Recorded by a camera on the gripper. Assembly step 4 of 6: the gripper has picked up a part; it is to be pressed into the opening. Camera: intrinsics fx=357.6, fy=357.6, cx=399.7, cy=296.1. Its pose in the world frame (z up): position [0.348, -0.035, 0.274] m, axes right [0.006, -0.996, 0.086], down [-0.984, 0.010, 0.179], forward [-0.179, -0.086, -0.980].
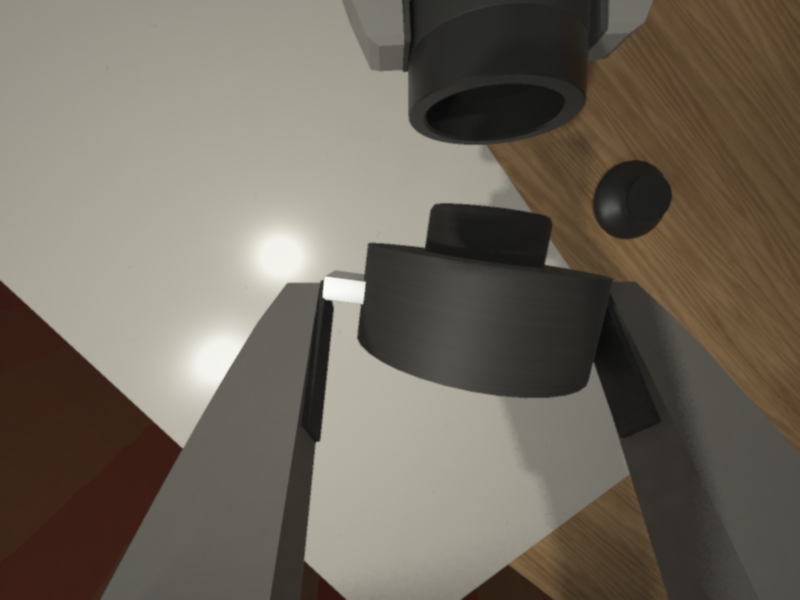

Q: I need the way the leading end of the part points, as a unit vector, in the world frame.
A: [0.99, -0.13, 0.01]
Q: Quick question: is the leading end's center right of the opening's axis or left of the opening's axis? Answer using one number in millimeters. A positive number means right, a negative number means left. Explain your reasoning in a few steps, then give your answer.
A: Leading end at [490, 212], opening at [491, 117]
Gap along the axis ≈ 23.3 mm
Pushed straight in, it lands at [492, 113]
Its miss has a component of 0.3 px right
Scale that way ≈ 4.25 px/mm
Offset = 0.3 / 4.25 = 0.1 mm
Answer: 0.1
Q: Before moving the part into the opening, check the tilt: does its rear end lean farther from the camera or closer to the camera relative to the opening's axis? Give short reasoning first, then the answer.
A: If it were straight, the part would be seen about 82° from end-on
It's seen about 85° from end-on
Its rear end leans 85 - 82 = 3° farther from the camera, so its leading end points closer to the camera
Answer: farther
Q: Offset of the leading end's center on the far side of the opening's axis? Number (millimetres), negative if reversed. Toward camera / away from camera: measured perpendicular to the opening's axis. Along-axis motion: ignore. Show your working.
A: Leading end at [490, 212], opening at [491, 117]
Gap along the axis ≈ 23.3 mm
Pushed straight in, it lands at [492, 113]
Its miss has a component of 4.0 px closer to the camera
Scale that way ≈ 1.64 px/mm
Offset = 4.0 / 1.64 = 2.4 mm
Answer: -2.4
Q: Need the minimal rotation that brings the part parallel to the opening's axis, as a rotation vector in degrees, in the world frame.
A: [1, 5, 7]
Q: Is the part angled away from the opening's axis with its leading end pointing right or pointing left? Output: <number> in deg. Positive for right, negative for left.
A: 9
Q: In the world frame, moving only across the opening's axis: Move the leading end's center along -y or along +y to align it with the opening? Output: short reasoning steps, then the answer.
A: Move right ≈ -0.1 mm, along [0.03, -0.95, 0.32]
Move farther from the camera ≈ 2.4 mm, along [-0.08, -0.32, -0.94]
y: -0.1 × -0.95 + 2.4 × -0.32 = -0.7 mm
Answer: -y
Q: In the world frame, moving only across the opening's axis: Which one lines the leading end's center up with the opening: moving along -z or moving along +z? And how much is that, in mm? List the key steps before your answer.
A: Move right ≈ -0.1 mm, along [0.03, -0.95, 0.32]
Move farther from the camera ≈ 2.4 mm, along [-0.08, -0.32, -0.94]
z: -0.1 × 0.32 + 2.4 × -0.94 = -2.3 mm
Answer: -z, 2.3 mm
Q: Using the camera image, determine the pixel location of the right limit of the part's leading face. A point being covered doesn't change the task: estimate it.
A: [550, 219]
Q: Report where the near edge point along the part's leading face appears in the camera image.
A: [489, 206]
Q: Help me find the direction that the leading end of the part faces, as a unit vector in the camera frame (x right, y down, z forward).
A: [0.13, -0.98, -0.17]
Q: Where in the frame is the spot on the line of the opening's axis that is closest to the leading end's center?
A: [489, 213]
